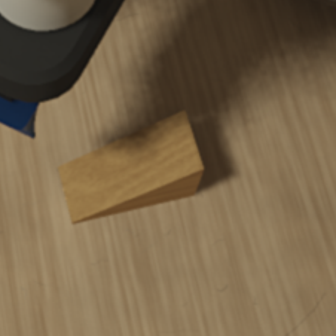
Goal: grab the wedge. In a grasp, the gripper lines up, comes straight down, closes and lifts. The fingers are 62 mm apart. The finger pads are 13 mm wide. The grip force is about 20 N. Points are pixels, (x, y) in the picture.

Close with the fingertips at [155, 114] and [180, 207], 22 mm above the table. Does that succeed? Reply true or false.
true
